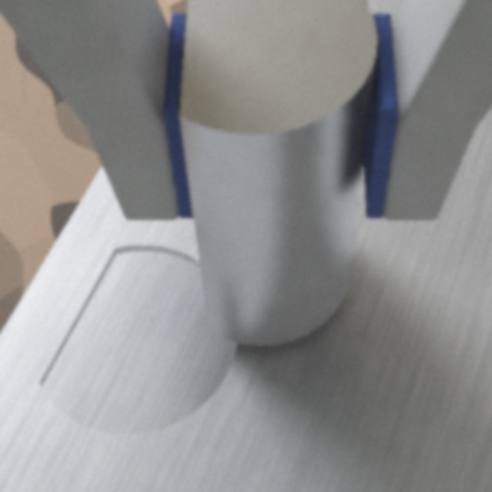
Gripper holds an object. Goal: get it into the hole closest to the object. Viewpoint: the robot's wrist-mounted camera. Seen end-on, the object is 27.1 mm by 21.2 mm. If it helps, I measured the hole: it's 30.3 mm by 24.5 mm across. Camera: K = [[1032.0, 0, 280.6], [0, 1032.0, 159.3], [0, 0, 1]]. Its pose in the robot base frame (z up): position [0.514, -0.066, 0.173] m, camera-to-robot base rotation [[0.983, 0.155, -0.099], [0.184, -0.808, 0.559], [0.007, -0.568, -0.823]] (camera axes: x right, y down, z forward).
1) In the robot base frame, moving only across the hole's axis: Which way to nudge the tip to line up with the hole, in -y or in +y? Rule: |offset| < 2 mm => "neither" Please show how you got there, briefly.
Move right ≈ -20.1 mm, along [0.94, 0.34, 0.00]
Move away from the camera ≈ -7.8 mm, along [-0.34, 0.94, 0.00]
y: -20.1 × 0.34 + -7.8 × 0.94 = -14.2 mm
Answer: -y
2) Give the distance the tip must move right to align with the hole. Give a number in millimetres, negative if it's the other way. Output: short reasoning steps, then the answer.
Tip at (262, 263), hole at (134, 334)
Gap along the axis ≈ 1.8 mm
Pushed straight in, it lands at (262, 269)
Its miss has a component of 134.5 px right
Scale that way ≈ 6.68 px/mm
Offset = 134.5 / 6.68 = 20.1 mm
Answer: -20.1
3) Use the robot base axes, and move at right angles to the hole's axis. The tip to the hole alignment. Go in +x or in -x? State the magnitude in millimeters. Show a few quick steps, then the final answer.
Move right ≈ -20.1 mm, along [0.94, 0.34, 0.00]
Move away from the camera ≈ -7.8 mm, along [-0.34, 0.94, 0.00]
x: -20.1 × 0.94 + -7.8 × -0.34 = -16.2 mm
Answer: 16.2 mm -x
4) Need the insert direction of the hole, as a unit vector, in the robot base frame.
[0.00, 0.00, -1.00]
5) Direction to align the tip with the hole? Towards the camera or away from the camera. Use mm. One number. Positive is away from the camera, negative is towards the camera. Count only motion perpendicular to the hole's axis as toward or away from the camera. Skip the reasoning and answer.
-7.8
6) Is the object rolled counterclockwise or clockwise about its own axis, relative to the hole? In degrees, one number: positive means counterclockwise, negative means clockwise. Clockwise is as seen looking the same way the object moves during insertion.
22
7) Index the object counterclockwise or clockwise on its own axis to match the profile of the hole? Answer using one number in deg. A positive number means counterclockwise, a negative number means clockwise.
-22
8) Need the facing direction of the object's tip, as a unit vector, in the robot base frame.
[0.01, 0.00, -1.00]
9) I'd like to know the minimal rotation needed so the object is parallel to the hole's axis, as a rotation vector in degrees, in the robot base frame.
[0, 0, 0]
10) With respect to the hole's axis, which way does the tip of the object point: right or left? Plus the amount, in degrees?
0 deg
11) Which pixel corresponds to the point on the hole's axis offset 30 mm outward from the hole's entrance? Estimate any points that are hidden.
(108, 229)
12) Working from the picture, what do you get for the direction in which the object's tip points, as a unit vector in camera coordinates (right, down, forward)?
[0.00, 0.57, 0.82]
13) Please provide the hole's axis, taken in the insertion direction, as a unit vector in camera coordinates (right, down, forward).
[-0.01, 0.57, 0.82]
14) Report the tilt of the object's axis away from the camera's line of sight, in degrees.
29
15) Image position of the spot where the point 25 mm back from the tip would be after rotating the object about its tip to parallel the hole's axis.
(260, 171)
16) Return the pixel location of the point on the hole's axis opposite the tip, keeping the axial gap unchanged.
(133, 328)
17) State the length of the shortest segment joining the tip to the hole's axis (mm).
21.6
